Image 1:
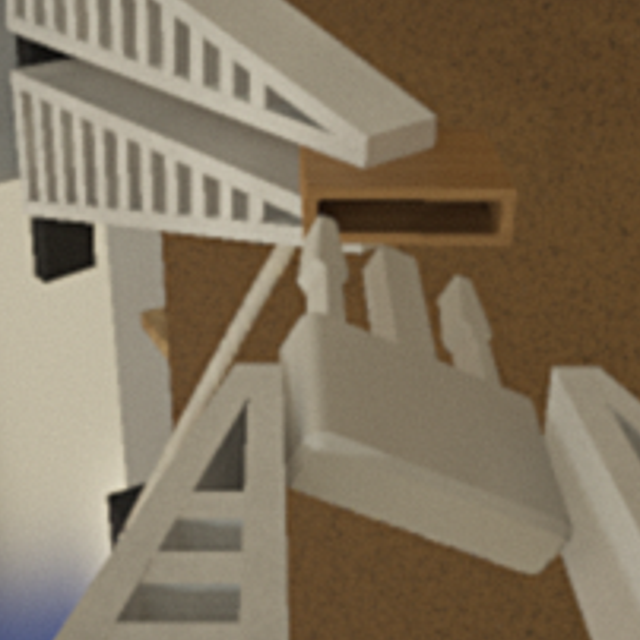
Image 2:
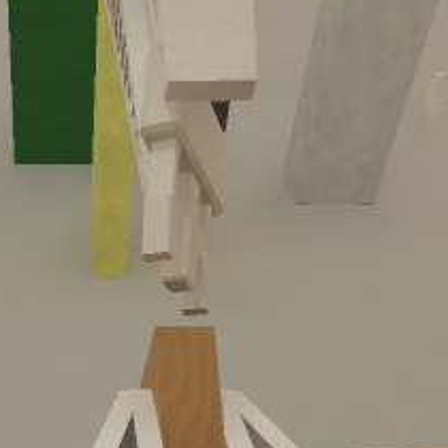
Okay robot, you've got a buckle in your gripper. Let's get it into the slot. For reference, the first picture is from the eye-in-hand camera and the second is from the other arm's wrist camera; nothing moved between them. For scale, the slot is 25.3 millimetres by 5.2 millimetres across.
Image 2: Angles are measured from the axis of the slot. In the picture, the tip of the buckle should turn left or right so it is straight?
right

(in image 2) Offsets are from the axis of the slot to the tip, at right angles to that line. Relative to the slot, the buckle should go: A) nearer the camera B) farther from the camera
B

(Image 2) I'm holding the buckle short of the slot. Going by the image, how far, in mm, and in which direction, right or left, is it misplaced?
2 mm, right
